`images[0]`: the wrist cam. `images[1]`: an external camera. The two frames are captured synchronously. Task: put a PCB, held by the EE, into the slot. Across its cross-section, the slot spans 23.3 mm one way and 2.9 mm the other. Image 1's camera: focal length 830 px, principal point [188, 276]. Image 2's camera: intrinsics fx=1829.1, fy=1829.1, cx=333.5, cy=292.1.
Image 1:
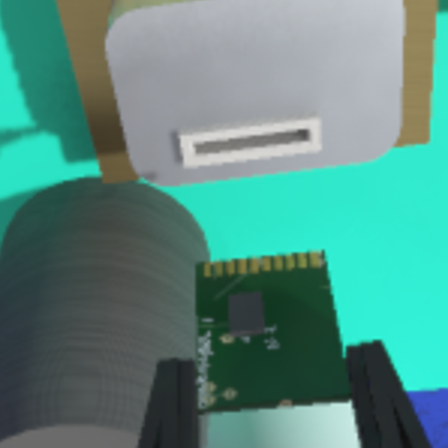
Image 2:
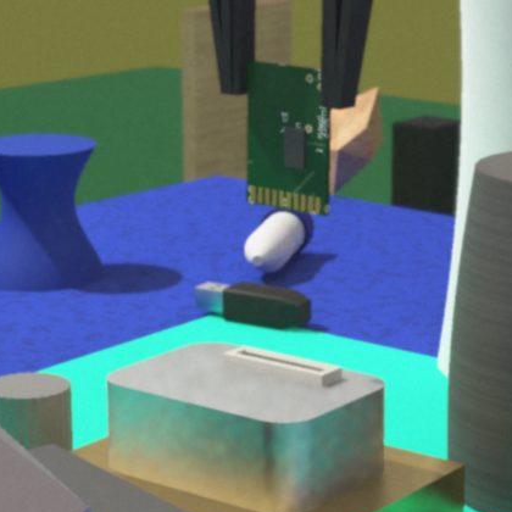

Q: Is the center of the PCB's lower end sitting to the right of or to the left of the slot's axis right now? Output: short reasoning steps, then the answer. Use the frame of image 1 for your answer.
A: Leading end at [260, 259], slot at [250, 143]
Gap along the axis ≈ 35.0 mm
Pushed straight in, it lands at [247, 147]
Its miss has a component of 4.2 px to the left
Scale that way ≈ 4.97 px/mm
Offset = 4.2 / 4.97 = 0.8 mm
Answer: left
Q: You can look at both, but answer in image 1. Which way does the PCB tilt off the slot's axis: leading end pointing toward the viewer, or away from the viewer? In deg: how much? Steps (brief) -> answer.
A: If it were straight, the PCB would be seen about 41° from end-on
It's seen about 41° from end-on
Its rear end leans 41 - 41 = 0°
Answer: 0 deg
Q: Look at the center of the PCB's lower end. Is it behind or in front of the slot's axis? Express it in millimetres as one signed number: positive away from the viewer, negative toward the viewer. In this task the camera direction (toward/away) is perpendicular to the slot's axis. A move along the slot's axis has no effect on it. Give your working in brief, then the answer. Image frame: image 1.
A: Image 1: leading end at [260, 259], slot at [250, 143]
Image 2: leading end at [287, 208], slot at [281, 360]
Let g be the gap along the axis, d the offset away from image 1's camera, and s the offset to the right in image 1
s ≈ -0.8 mm
In image 1 it looks 19.6 mm out along the axis: 0.54 g + 0.84 d = 19.6
In image 2 it looks 33.5 mm out along the axis: 0.96 g + 0.23 d + 0.18 s = 33.5
Solving: g = 34.8 mm, d = 1.0 mm
Answer: 1.0
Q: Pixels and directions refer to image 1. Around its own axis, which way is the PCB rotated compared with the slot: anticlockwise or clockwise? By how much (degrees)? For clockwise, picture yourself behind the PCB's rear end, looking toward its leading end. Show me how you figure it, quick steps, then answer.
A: Across its leading end, its midline runs from [196, 265] to [324, 252]
Matched to the slot, that would run from [196, 266] to [324, 252]
So it's rolled about 1° clockwise
Answer: clockwise, 1 deg
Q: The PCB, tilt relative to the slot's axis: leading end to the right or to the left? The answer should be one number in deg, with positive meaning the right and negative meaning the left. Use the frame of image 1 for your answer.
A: 1
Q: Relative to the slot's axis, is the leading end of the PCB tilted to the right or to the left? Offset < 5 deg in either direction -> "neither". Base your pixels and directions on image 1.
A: neither
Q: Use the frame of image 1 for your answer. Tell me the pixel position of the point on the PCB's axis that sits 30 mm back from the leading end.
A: [273, 395]
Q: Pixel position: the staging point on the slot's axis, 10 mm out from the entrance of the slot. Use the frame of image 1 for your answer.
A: [254, 171]
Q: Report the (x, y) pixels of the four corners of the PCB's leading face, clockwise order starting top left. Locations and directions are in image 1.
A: [195, 262], [324, 249], [324, 256], [196, 269]
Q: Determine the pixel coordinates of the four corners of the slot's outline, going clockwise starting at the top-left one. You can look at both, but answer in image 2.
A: [237, 352], [245, 349], [327, 367], [319, 370]
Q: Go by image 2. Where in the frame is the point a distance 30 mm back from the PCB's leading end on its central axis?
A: [289, 74]
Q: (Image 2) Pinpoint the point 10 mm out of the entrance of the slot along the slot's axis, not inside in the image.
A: [281, 317]
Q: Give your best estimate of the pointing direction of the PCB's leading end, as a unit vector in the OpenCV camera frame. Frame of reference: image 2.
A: [-0.02, 0.97, 0.26]
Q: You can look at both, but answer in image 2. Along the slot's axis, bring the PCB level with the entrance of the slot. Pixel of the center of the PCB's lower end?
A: [287, 359]
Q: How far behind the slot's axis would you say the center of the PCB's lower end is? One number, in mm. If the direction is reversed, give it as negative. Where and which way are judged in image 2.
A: 0.2
